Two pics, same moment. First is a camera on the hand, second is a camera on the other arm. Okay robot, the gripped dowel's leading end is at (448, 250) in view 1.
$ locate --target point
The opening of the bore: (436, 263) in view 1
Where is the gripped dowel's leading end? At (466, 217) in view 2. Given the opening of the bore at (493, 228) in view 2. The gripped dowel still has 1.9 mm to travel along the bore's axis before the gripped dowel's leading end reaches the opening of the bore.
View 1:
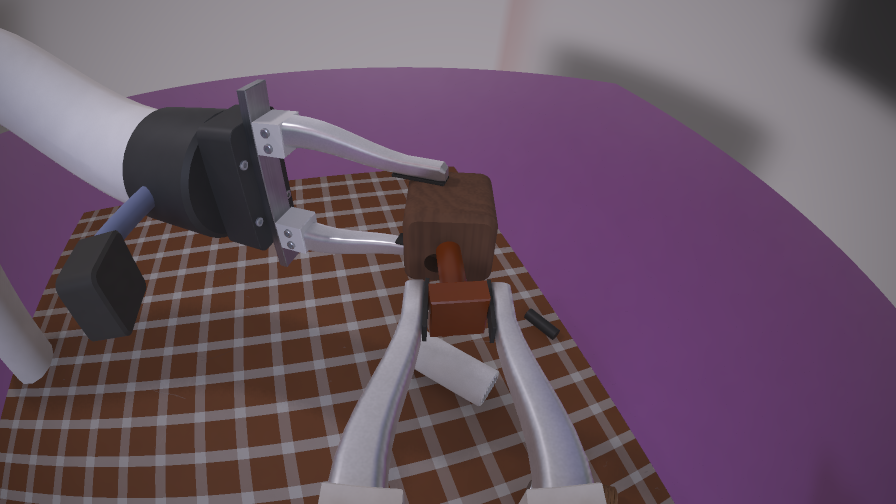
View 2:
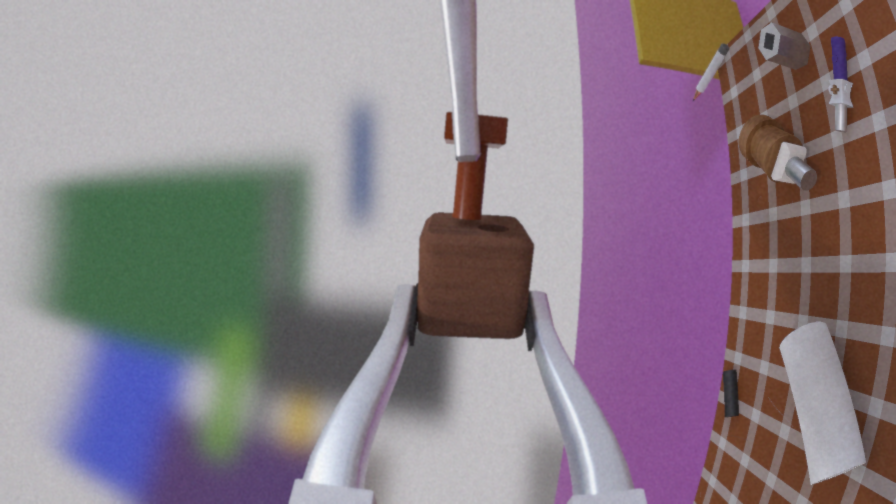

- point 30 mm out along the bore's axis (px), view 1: (434, 322)
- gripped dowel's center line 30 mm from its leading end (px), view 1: (458, 313)
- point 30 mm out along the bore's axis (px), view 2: (499, 133)
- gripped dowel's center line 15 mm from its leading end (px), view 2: (471, 172)
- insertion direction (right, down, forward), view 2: [-0.04, 0.95, 0.30]
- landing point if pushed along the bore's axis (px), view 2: (466, 223)
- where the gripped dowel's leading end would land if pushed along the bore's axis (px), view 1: (448, 247)

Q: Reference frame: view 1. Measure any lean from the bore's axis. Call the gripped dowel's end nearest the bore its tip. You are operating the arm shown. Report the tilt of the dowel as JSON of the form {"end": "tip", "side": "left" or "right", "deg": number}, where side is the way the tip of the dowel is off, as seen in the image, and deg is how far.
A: {"end": "tip", "side": "left", "deg": 7}

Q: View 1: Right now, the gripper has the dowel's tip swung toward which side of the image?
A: Left

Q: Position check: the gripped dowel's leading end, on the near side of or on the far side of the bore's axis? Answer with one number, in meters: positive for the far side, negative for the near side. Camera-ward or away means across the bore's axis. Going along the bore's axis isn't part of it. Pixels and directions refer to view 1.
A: -0.0085

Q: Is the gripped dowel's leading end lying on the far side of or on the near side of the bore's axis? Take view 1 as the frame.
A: near side

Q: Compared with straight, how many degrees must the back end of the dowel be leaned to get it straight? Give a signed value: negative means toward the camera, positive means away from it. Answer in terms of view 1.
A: -2°

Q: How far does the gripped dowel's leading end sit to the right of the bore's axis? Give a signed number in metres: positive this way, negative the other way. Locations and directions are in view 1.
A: 0.0043

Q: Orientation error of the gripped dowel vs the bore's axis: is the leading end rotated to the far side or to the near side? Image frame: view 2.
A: near side

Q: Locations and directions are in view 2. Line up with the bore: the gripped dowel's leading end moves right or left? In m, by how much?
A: right, 0.0088 m

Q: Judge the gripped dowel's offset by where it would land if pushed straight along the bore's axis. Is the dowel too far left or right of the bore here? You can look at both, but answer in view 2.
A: left
